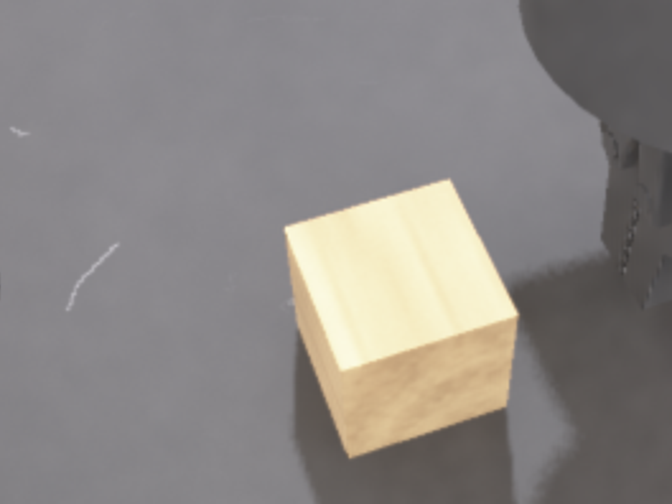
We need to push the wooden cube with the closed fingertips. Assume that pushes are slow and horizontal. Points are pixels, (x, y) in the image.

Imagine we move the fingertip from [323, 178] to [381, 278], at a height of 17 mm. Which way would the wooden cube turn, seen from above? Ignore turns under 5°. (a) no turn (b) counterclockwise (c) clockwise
a
